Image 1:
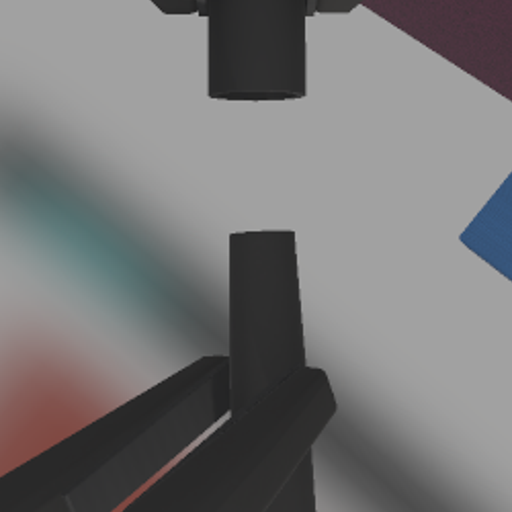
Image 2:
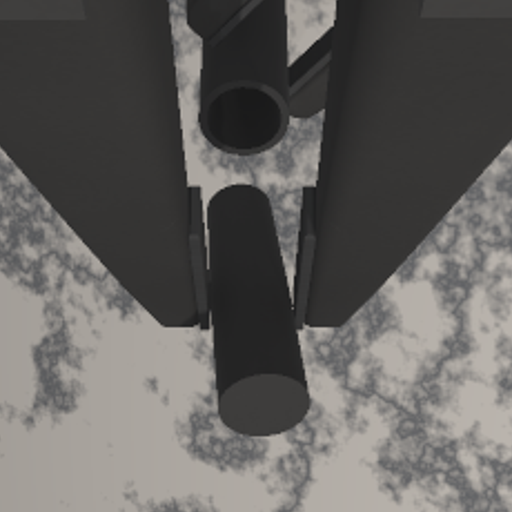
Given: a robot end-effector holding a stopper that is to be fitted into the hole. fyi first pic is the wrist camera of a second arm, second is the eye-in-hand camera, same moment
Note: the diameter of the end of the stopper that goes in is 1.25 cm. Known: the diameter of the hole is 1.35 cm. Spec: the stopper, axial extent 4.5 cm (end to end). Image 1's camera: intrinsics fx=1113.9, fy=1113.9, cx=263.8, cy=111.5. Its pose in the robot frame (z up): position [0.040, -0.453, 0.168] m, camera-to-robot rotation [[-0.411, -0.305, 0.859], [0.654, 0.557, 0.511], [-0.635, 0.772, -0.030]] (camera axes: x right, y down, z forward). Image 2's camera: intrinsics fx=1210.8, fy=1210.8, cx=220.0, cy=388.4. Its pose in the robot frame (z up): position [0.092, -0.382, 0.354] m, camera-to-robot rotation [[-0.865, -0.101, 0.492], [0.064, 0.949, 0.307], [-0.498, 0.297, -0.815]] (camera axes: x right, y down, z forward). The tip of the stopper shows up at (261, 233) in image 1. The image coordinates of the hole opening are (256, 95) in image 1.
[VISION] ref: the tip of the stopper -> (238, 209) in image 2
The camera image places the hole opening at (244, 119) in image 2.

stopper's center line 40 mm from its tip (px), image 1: (273, 484)
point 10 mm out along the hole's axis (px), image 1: (257, 155)
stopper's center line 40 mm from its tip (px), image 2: (261, 382)
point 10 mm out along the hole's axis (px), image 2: (243, 153)
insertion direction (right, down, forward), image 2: [0.02, -0.75, 0.66]
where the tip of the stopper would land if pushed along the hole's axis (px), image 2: (240, 127)
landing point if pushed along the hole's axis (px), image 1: (261, 96)

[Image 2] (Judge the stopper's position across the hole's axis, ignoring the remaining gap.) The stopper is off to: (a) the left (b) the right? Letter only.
a

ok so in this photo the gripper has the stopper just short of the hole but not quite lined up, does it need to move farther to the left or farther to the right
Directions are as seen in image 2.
farther to the right

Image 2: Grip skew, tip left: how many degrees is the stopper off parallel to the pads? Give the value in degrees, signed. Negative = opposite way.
5

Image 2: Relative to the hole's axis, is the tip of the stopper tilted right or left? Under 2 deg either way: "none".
left

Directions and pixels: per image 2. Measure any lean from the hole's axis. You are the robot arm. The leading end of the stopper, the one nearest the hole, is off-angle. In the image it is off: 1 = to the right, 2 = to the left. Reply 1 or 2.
2

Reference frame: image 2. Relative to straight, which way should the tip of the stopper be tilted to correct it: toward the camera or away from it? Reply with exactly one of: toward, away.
toward

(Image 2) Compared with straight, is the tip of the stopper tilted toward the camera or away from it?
The tip is tilted 2° away from the camera.

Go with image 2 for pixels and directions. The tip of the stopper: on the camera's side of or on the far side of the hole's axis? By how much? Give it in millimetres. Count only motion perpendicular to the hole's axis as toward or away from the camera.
far side, 1.8 mm

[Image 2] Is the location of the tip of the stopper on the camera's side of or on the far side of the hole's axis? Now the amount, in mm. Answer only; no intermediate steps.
far side, 1.8 mm
